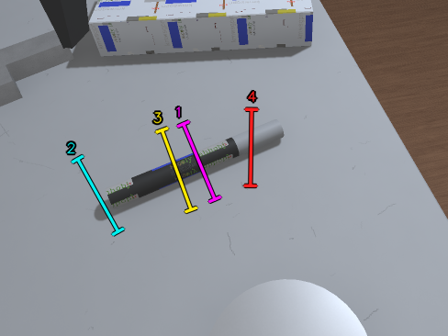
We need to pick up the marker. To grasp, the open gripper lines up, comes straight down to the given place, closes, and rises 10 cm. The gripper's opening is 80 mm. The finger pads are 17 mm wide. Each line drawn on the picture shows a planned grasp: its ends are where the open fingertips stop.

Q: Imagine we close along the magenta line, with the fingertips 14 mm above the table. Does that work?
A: No.
